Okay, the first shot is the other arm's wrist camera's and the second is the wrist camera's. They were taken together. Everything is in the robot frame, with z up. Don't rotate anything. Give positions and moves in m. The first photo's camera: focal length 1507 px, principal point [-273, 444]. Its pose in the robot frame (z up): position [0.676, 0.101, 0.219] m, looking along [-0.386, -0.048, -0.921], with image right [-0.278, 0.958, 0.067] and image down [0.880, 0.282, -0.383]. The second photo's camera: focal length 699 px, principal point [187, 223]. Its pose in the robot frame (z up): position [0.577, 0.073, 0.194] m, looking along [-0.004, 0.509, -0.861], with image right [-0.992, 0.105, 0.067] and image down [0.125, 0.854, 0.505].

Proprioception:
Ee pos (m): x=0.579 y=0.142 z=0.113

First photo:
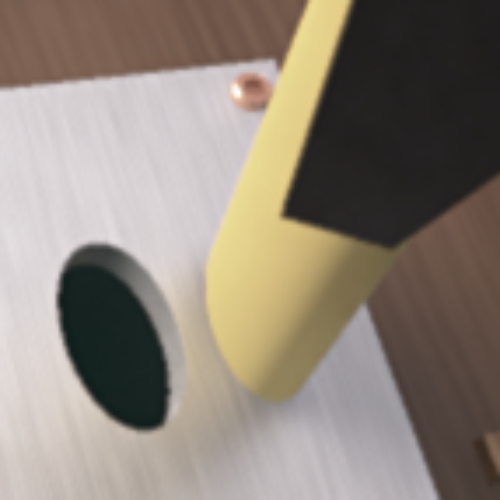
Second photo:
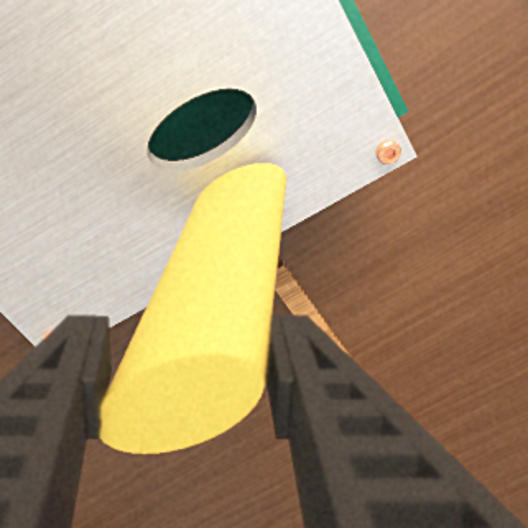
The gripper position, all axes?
x=0.579 y=0.142 z=0.113
